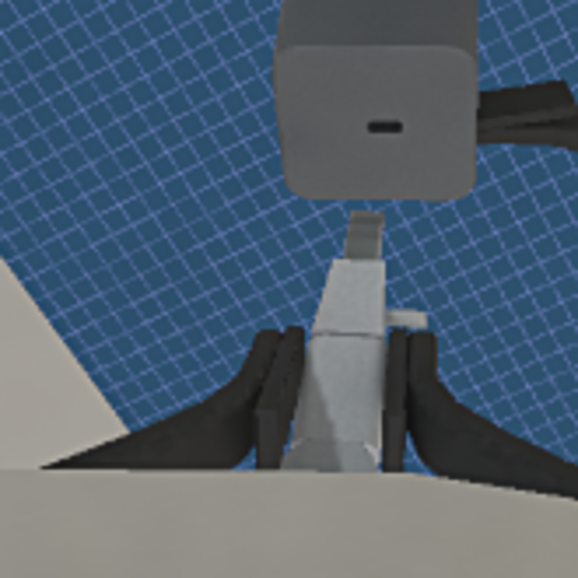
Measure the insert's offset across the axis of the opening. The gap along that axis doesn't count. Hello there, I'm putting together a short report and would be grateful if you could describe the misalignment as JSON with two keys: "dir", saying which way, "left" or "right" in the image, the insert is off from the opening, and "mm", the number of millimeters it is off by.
{"dir": "left", "mm": 1.3}
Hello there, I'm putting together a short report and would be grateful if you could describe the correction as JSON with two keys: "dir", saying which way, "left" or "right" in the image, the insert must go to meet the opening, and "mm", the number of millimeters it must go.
{"dir": "right", "mm": 1.3}
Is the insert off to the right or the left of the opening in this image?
The left
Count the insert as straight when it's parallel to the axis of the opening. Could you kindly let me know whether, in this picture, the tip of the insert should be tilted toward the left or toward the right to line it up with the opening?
The tip should be tilted toward the left.
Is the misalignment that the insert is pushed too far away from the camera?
Yes
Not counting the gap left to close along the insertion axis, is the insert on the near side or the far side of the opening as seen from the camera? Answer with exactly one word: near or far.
far
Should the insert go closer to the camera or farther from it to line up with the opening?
Closer
